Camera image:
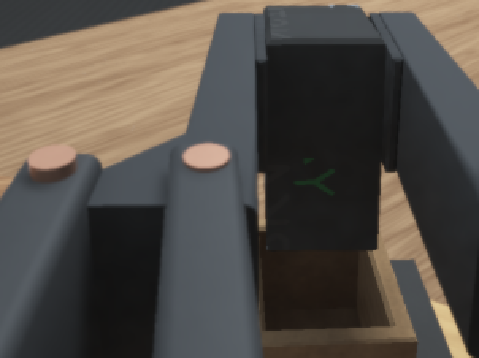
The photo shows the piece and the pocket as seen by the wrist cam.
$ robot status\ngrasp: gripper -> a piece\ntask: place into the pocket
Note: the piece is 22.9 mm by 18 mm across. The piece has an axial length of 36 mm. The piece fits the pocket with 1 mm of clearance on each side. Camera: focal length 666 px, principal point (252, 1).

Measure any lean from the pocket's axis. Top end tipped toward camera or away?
away
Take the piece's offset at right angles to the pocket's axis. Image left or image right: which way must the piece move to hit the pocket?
Image right
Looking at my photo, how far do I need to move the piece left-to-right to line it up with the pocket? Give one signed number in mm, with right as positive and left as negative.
+0.7 mm
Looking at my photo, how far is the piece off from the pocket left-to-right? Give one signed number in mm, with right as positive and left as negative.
-0.7 mm
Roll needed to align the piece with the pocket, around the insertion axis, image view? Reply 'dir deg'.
ccw 2
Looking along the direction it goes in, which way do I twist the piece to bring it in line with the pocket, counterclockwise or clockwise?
Twist it 2° counterclockwise.
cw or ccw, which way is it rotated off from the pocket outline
cw
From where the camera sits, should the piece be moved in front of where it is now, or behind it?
in front
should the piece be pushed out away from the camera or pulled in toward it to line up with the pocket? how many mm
pulled in toward the camera, 4.4 mm
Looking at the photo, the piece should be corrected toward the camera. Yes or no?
Yes
